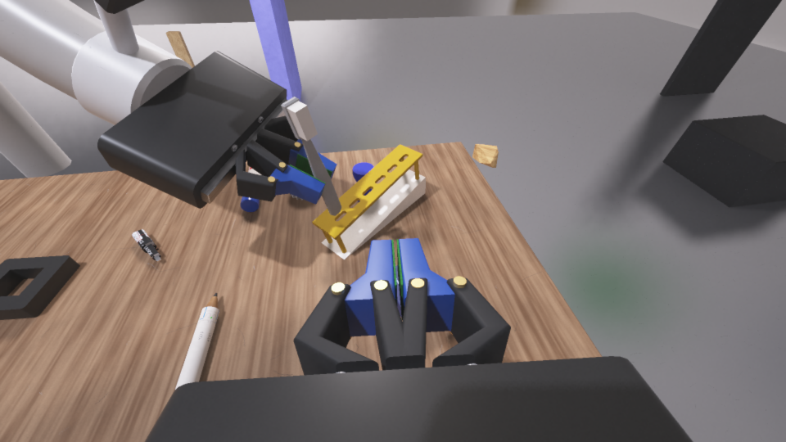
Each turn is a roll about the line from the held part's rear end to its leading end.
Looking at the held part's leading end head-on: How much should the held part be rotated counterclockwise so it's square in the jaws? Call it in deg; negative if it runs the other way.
-25
